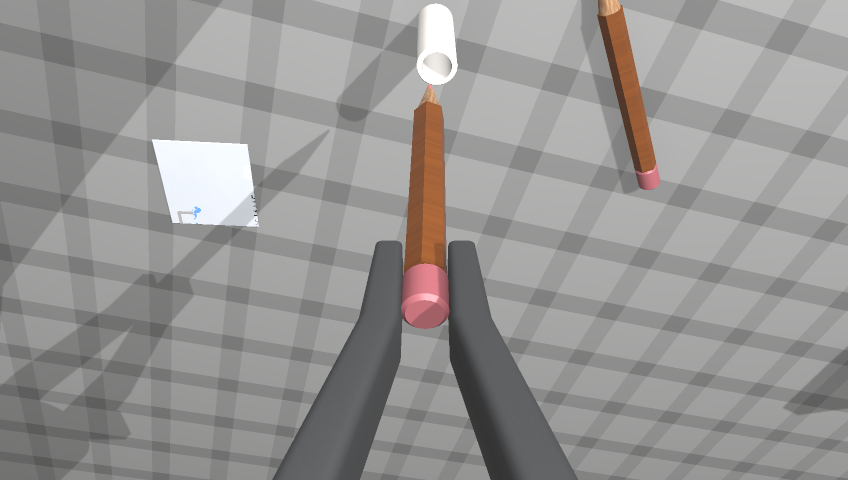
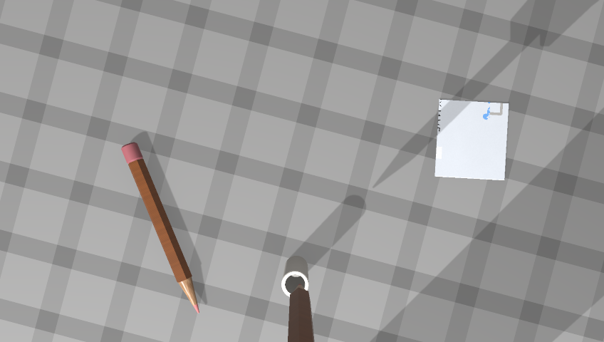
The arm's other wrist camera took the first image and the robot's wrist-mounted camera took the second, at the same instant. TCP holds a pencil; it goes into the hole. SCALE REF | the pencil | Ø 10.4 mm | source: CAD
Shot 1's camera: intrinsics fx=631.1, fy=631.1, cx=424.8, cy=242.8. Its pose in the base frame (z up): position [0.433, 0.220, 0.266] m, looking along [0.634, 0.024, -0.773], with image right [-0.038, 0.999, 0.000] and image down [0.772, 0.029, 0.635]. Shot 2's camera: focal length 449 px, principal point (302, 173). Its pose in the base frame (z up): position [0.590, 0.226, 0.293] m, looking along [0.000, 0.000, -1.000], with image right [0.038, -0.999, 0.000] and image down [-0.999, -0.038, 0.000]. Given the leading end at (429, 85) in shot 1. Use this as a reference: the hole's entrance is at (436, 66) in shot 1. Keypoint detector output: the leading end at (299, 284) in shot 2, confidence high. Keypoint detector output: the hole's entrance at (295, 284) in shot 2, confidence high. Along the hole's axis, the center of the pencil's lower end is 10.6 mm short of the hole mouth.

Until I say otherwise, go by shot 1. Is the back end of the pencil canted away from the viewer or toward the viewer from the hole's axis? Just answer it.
Toward
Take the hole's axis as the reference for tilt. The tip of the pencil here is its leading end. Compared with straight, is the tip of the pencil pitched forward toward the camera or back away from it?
The tip is pitched back away from the camera.
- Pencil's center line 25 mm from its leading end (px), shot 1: (429, 117)
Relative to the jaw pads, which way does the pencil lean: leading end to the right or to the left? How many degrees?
1° right
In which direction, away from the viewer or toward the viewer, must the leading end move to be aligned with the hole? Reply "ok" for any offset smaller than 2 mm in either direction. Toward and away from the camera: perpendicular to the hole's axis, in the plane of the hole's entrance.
Toward
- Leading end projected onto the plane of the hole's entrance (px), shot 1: (429, 73)
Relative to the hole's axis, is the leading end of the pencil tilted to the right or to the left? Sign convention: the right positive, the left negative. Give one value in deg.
1
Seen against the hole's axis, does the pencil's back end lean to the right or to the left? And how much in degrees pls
1° left
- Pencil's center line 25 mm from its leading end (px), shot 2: (300, 299)
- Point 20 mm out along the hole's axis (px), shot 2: (294, 294)
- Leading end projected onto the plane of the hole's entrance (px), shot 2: (299, 279)
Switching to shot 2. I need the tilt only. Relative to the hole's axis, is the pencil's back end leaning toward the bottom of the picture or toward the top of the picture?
Down
